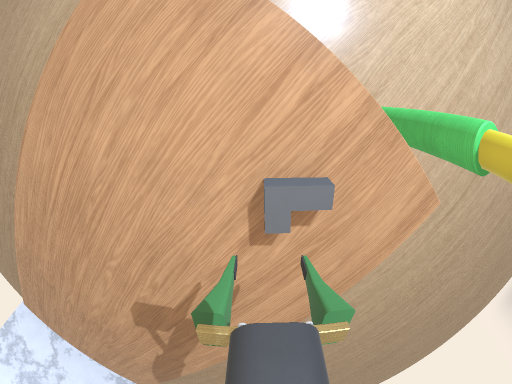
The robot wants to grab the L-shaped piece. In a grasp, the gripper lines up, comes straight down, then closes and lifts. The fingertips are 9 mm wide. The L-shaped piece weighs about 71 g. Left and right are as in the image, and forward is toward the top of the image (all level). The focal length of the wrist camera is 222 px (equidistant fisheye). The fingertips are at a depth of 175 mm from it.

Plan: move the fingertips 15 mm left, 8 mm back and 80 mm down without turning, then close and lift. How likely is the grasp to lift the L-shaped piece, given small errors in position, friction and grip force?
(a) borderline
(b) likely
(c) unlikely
c

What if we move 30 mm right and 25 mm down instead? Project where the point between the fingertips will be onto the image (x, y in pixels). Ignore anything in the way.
[300, 242]

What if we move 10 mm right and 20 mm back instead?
[280, 276]

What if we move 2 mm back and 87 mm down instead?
[266, 213]

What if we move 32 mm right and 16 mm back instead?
[305, 273]
